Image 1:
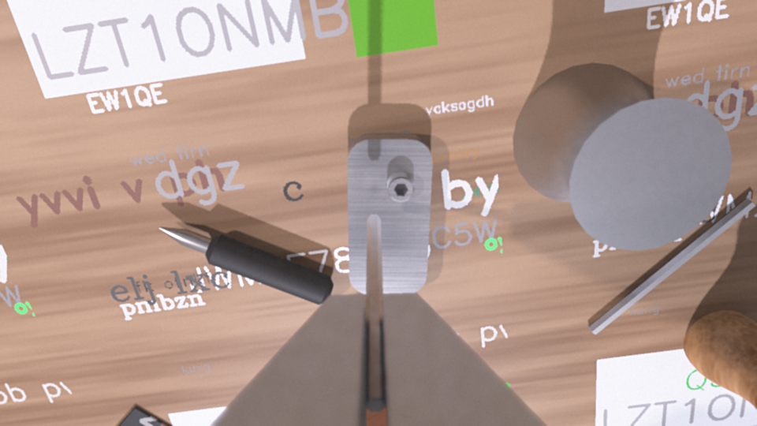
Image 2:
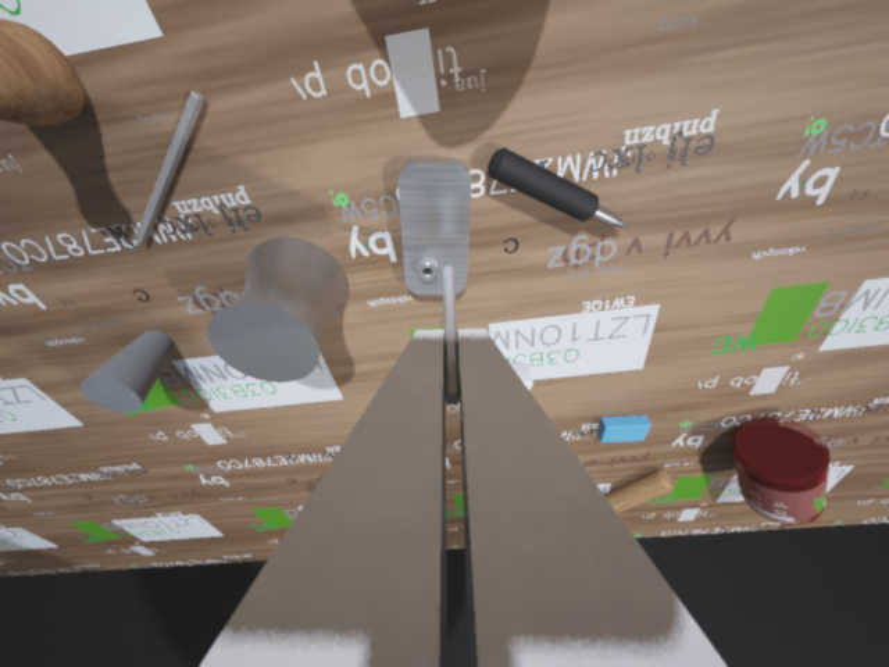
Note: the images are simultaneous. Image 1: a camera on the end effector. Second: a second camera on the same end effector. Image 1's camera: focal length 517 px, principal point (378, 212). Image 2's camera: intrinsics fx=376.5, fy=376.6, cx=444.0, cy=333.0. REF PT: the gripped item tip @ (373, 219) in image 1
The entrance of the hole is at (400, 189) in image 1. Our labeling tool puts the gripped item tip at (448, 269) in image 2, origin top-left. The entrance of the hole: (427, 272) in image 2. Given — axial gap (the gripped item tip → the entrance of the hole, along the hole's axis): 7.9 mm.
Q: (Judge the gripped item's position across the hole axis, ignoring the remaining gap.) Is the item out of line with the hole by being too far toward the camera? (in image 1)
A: No
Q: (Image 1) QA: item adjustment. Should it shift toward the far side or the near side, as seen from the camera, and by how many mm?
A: Near side, 5 mm
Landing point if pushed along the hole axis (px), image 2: (448, 258)
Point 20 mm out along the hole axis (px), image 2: (425, 303)
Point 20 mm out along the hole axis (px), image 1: (405, 217)
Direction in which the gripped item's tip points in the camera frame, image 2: [-0.01, -0.57, 0.82]
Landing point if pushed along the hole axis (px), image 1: (373, 208)
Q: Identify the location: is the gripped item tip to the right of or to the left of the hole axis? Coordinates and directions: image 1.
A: Left
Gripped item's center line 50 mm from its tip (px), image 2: (451, 358)
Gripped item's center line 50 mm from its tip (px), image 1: (374, 346)
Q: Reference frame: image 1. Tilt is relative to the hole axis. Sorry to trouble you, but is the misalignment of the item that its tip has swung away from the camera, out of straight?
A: No
